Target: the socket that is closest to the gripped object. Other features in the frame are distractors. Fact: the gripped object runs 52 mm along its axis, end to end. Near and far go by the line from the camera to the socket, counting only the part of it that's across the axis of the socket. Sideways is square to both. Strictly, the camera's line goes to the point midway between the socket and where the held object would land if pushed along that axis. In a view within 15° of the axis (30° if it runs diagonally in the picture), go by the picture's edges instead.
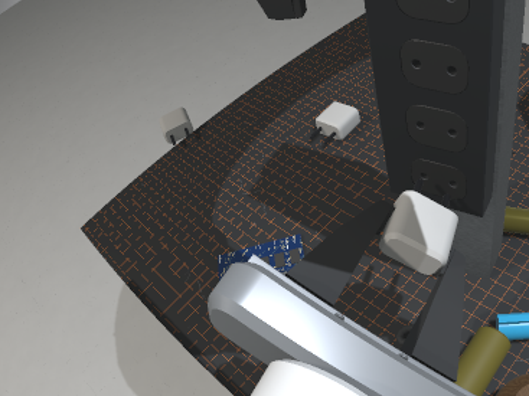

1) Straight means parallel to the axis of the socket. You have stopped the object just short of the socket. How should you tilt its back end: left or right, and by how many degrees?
Left, 8°

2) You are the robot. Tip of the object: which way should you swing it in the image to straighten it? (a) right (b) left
a

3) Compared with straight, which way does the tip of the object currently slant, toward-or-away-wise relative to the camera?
Away from the camera

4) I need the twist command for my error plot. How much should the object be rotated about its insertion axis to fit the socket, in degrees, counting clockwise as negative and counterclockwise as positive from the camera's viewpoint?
30°

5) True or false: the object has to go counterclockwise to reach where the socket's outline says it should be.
True.
